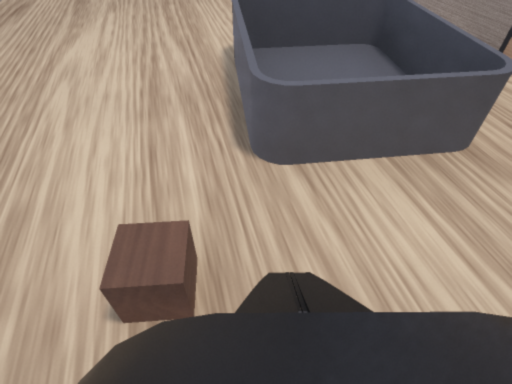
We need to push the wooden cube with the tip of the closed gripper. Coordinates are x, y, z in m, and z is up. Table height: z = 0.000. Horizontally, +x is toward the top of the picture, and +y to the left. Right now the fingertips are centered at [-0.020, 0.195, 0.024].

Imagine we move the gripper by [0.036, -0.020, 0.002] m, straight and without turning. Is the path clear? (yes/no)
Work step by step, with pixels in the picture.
Path of the gripper's tip: [289, 294] to [329, 216]
Height above the table: 0.024 m to 0.026 m
Nothing is in the way.
Answer: yes

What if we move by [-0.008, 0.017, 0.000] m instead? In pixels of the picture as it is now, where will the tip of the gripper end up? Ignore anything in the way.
[242, 316]

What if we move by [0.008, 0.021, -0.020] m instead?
[233, 299]
